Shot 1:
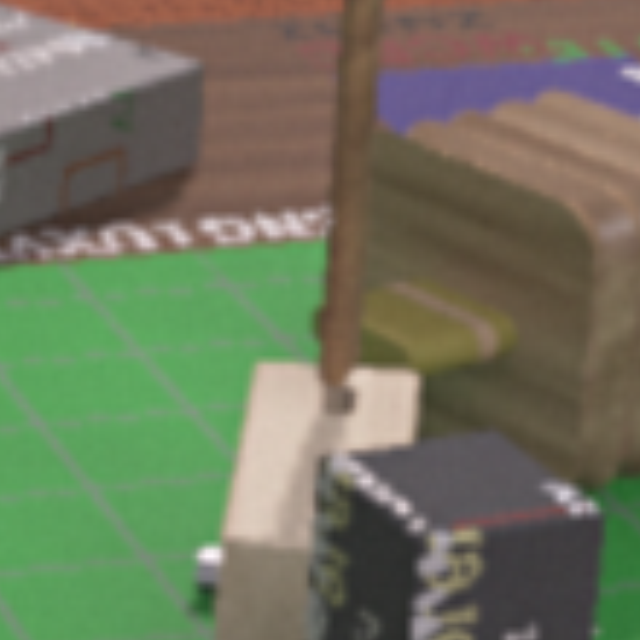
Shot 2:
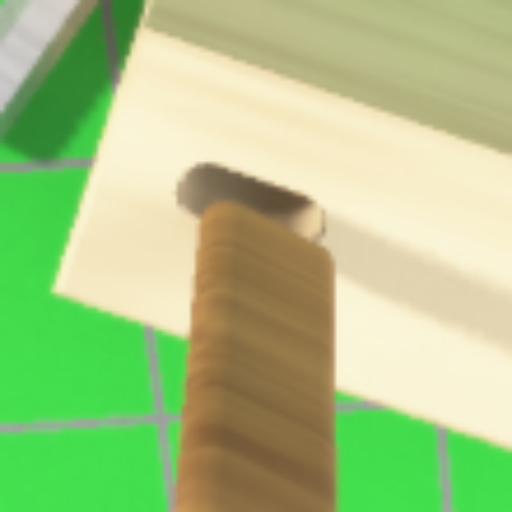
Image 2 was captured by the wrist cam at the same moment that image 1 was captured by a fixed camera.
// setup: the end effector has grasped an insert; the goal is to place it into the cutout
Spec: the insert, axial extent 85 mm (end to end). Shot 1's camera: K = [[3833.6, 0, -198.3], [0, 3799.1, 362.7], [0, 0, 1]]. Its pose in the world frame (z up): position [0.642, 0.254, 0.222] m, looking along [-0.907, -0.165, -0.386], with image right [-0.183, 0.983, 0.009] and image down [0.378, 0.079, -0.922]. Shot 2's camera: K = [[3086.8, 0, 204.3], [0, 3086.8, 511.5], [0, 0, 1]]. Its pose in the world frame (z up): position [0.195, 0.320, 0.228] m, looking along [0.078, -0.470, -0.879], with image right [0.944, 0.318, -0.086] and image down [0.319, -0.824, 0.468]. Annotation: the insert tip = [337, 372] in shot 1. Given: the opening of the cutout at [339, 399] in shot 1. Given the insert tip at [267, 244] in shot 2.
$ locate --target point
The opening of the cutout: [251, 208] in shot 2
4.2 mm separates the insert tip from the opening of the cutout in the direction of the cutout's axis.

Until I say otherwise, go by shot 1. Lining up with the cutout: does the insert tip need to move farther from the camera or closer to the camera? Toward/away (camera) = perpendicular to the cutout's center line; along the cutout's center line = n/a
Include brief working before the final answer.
Shot 1: tip at [337, 372], cutout at [339, 399]
Shot 2: tip at [267, 244], cutout at [251, 208]
Let g be the gap along the axis, d the offset away from shot 1's camera, and s the offset to the right in shot 1
s ≈ -0.4 mm
In shot 1 it looks 3.3 mm out along the axis: 0.92 g + 0.39 d = 3.3
In shot 2 it looks 1.5 mm across the axis (right is positive): -0.99 d + 0.13 s = 1.5
Solving: g = 4.3 mm, d = -1.6 mm
Answer: farther

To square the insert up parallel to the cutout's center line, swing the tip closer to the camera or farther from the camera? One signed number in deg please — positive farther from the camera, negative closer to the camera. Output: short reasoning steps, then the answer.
If it were straight, the insert would be seen about 67° from end-on
It's seen about 64° from end-on
Its tail end leans 67 - 64 = 3° closer to the camera, so its tip points farther from the camera
Answer: -3

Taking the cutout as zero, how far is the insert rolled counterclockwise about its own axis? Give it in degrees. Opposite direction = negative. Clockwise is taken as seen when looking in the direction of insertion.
-10
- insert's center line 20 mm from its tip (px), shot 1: [348, 222]
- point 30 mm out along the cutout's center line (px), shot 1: [355, 169]
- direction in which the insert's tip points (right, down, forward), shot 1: [0.00, 0.90, 0.43]
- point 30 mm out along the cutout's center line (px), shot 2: [213, 405]
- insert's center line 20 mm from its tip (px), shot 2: [261, 380]
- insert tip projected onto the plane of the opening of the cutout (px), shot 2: [271, 219]
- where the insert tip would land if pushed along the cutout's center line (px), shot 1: [335, 403]
